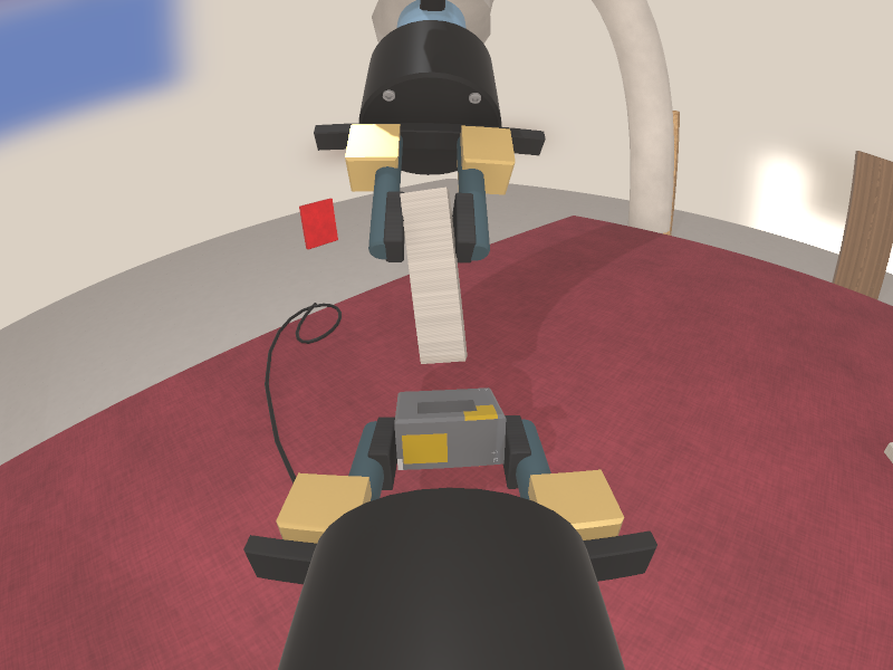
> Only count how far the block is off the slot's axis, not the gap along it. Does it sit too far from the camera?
Yes.
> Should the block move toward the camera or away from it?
toward
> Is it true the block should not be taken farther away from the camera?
Yes
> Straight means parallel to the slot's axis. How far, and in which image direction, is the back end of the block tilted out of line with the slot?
4.9° to the left
